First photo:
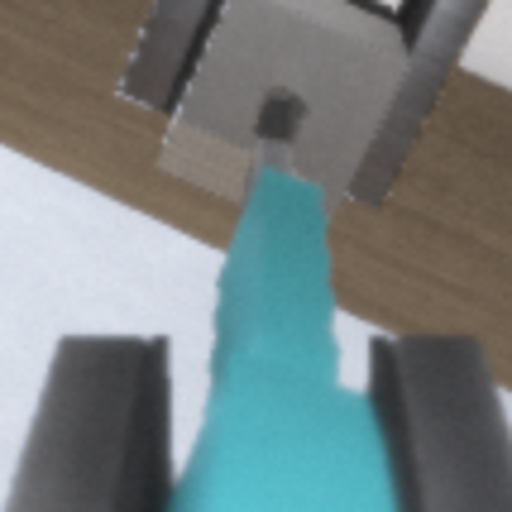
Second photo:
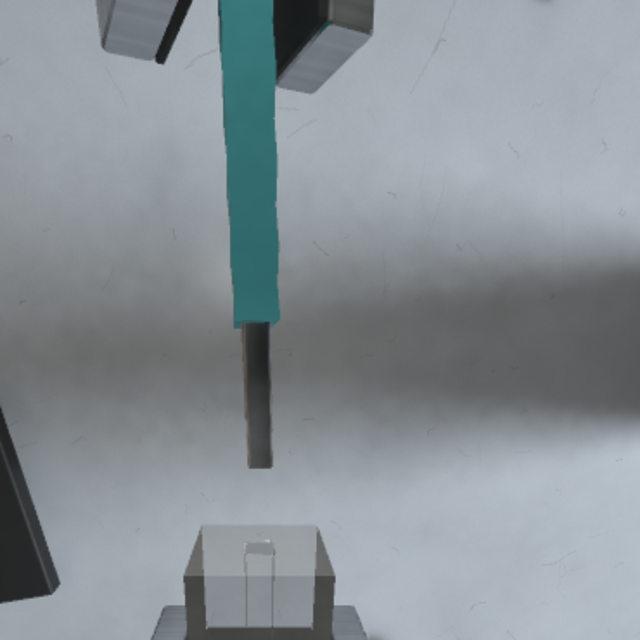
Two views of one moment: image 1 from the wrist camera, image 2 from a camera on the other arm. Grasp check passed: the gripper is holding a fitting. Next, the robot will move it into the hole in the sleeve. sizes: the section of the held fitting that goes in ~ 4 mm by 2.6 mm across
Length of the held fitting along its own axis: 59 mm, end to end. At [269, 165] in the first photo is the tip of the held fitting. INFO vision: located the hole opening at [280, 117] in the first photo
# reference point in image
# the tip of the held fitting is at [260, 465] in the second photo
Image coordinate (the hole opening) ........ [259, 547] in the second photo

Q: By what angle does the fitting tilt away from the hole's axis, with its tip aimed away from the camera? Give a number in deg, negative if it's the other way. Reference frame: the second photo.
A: -1
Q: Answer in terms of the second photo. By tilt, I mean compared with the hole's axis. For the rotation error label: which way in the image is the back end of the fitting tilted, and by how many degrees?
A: Left, 2°
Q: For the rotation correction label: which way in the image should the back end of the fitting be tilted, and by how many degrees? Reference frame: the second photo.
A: Right, 2°
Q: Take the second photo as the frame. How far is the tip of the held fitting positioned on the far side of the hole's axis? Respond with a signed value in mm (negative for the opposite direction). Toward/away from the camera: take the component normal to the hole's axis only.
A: 1
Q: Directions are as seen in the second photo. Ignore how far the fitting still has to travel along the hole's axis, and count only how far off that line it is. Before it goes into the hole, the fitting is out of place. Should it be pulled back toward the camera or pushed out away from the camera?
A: Pulled back
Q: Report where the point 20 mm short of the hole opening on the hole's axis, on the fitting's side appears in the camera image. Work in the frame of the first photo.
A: [274, 200]
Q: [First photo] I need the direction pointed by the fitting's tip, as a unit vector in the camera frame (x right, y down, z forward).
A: [0.02, -0.38, 0.92]
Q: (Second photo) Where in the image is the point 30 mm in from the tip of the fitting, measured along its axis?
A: [247, 98]
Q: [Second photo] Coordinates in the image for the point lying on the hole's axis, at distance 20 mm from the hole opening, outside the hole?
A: [259, 347]
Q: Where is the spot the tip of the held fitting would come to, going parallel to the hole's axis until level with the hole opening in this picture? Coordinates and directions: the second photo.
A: [260, 542]
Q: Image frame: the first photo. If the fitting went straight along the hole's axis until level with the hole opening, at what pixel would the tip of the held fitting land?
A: [272, 132]
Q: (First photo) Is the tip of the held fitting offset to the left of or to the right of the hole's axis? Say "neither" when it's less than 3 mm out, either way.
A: neither
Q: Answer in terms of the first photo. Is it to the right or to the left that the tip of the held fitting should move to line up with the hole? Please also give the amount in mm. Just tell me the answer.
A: right, 1 mm
